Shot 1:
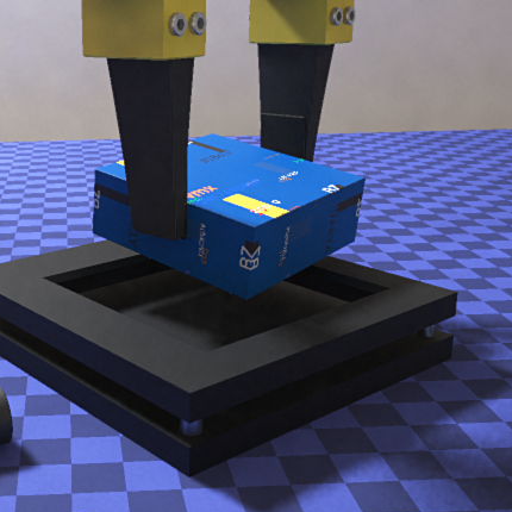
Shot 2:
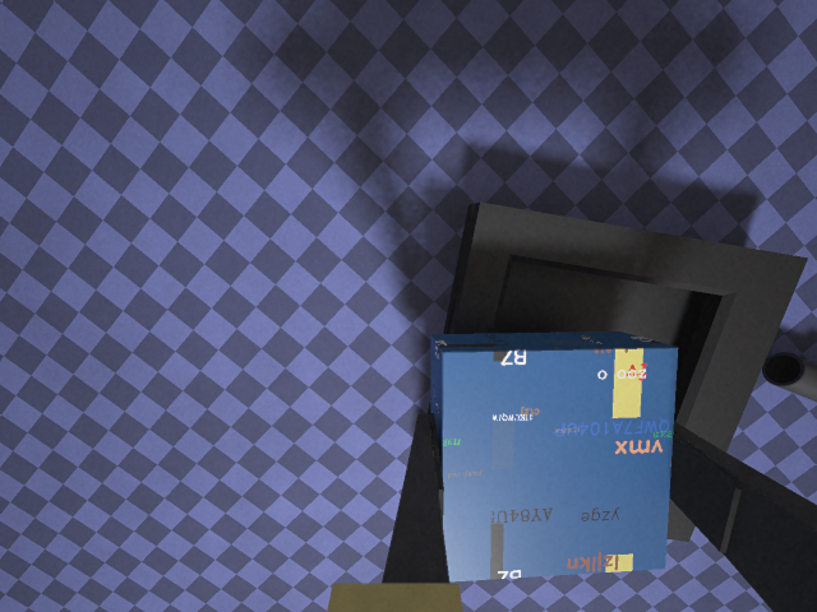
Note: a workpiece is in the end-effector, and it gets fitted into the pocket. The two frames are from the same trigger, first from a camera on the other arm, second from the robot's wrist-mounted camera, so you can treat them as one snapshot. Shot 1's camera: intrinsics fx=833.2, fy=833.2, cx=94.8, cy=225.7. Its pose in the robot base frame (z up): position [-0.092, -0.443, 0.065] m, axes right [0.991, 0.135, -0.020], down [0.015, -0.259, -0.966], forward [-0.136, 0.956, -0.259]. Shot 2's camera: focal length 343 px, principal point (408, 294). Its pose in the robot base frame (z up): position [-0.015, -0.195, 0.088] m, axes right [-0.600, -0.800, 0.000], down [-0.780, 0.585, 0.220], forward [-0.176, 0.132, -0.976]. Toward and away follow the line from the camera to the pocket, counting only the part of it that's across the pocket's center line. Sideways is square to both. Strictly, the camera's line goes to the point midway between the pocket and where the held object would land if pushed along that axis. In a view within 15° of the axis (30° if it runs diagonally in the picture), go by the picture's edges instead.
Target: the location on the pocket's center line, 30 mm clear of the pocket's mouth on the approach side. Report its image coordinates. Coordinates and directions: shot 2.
(658, 438)

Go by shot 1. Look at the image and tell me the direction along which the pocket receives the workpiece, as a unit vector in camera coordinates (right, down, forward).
[0.02, 0.97, 0.26]

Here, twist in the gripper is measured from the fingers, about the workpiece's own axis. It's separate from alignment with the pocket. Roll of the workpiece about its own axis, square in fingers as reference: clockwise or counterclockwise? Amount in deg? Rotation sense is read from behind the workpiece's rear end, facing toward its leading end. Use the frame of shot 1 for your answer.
0°

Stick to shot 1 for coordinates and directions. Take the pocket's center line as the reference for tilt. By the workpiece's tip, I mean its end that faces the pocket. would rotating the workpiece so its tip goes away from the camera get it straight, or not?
no

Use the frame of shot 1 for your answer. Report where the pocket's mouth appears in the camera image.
(210, 282)

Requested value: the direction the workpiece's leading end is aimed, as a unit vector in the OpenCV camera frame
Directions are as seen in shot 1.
[-0.04, 0.92, 0.39]

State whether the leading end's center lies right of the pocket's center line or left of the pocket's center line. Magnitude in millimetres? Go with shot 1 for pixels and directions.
3.7 mm right

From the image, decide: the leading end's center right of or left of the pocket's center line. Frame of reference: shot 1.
Right

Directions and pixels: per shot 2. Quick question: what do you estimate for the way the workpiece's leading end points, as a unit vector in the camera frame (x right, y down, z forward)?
[-0.06, -0.08, 0.99]

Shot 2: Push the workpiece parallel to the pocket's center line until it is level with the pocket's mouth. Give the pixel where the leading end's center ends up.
(518, 414)

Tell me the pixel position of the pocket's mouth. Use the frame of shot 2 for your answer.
(592, 380)

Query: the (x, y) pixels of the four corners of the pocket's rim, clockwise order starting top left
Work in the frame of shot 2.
(514, 261), (728, 297), (658, 481), (469, 454)

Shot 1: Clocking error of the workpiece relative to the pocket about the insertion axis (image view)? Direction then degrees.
CCW 9 deg

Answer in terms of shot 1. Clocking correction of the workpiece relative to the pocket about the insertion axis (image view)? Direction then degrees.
CW 9 deg

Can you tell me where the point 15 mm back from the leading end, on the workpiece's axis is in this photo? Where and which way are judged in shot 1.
(228, 193)

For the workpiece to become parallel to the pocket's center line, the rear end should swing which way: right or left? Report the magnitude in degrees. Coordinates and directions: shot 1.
4° left

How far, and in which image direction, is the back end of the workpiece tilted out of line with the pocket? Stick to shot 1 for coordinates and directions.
4° to the right

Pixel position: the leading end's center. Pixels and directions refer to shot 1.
(223, 237)

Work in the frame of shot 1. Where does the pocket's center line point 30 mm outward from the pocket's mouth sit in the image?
(212, 181)

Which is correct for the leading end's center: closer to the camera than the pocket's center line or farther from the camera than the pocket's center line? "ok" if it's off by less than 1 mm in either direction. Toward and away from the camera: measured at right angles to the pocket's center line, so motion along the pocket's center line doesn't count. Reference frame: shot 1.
Farther

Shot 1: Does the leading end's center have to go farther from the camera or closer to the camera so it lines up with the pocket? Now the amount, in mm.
25.8 mm closer

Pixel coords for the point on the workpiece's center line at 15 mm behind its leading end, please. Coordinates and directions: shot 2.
(547, 451)

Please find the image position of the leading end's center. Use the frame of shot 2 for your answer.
(524, 425)

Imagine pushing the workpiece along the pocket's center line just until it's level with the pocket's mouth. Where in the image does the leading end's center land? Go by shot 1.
(223, 257)

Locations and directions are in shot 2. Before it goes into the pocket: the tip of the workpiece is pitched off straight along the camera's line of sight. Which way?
Away from the lens

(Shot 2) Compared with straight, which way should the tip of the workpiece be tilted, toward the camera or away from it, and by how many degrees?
Toward the camera, 4°

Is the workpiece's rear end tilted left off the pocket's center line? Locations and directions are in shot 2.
No

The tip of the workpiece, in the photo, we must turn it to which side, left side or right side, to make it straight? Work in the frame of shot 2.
right
